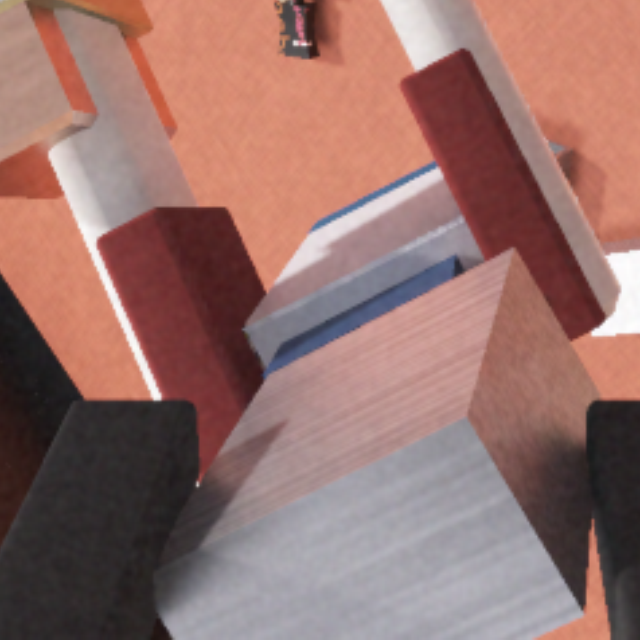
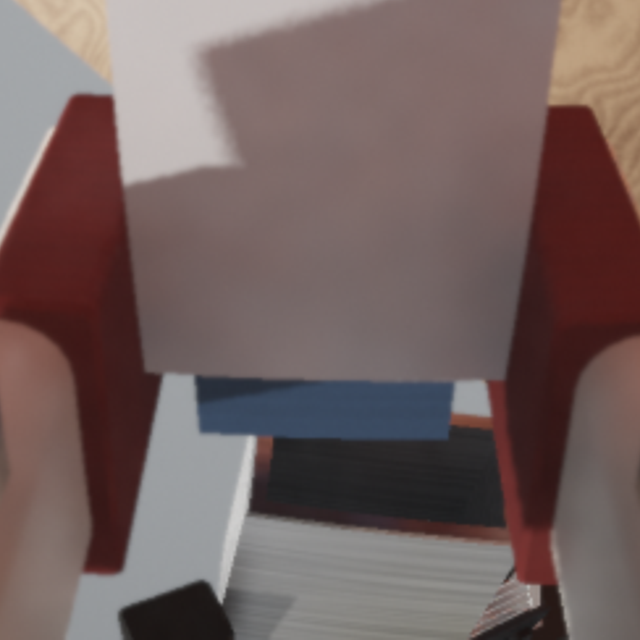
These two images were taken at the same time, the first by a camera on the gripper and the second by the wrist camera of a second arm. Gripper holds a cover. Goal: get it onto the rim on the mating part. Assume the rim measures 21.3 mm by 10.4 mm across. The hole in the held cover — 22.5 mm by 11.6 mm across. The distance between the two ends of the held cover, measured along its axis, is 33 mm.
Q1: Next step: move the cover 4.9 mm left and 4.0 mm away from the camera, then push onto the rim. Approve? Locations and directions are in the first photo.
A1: Not yet. Swing the cover's rear end 4.2 degrees right and 8.4 degrees towards the camera, pivoting on its leading end. Turn it 2.2 degrees clockwise, as seen from its rear end. Then make that move, and slide it straight on.

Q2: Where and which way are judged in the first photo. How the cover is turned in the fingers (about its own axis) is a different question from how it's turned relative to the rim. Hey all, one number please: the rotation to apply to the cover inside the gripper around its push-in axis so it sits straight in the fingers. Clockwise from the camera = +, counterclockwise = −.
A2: 30.5°

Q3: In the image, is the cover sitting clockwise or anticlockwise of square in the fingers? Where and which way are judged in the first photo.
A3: anticlockwise

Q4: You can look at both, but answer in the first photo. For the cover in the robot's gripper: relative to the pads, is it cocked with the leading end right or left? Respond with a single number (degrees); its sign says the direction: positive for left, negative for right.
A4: -8.0
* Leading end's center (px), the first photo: (432, 382)
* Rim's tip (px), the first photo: (381, 374)
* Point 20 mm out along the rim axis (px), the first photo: (360, 446)
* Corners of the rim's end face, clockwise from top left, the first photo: (262, 375), (452, 278), (501, 372), (311, 469)
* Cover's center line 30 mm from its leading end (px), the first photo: (364, 572)
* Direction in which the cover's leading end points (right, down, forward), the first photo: [0.14, -0.15, 0.98]
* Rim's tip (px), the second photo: (324, 392)
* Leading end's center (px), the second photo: (389, 465)
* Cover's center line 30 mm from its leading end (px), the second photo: (335, 598)
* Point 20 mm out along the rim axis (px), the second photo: (321, 515)
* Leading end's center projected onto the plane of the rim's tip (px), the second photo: (395, 392)
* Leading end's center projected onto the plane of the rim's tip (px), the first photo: (438, 346)
